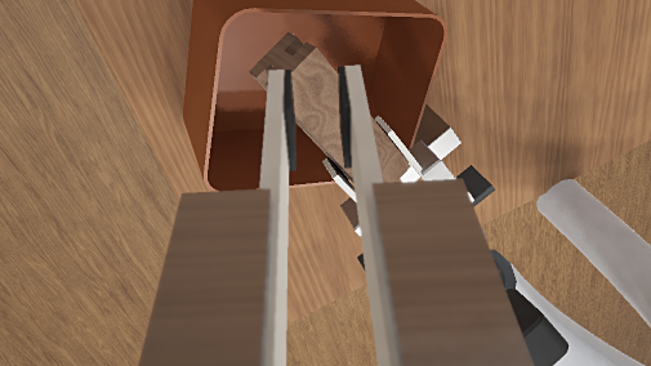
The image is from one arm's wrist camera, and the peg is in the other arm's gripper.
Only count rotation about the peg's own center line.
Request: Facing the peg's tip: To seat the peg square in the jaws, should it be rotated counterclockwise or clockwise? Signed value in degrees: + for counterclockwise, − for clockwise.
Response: -11
